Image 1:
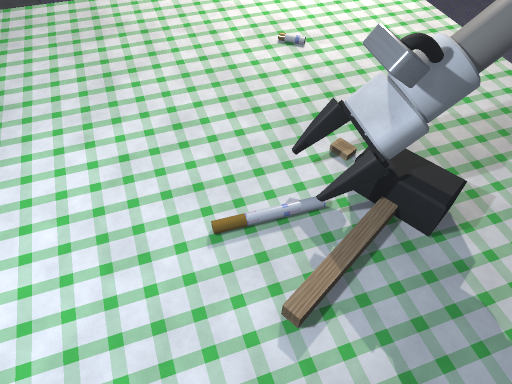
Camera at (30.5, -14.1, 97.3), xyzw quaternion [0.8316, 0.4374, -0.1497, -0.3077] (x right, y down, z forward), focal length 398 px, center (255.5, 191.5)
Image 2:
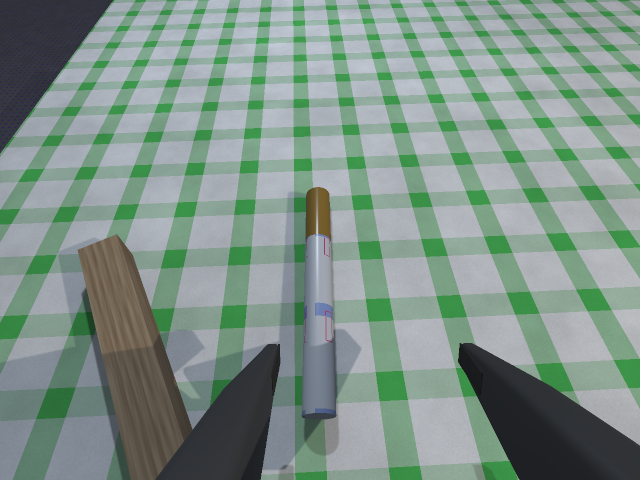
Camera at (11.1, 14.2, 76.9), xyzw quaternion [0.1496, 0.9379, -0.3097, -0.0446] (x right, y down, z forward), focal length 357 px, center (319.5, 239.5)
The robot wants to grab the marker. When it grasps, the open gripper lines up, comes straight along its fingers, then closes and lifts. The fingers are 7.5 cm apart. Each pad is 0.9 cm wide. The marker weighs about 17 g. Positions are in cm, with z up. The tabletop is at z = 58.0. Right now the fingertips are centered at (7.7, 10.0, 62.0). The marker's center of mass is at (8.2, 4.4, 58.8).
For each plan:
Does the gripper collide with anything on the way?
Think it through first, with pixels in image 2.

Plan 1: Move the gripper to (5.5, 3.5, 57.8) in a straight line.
Path of the gripper's tip: (369, 353) to (353, 267)
Height above the table: 4.0 cm to -0.2 cm
After 7.0 cm, a finger hits the table at (417, 281).
Answer: Yes.
